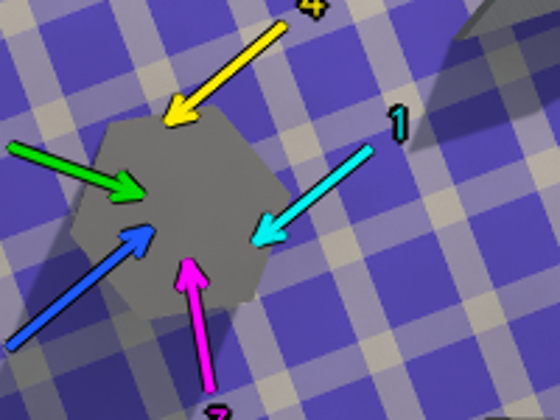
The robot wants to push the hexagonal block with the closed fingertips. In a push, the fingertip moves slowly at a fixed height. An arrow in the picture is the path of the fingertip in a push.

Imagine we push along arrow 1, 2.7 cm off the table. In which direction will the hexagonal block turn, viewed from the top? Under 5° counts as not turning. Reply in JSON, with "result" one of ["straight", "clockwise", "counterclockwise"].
{"result": "clockwise"}
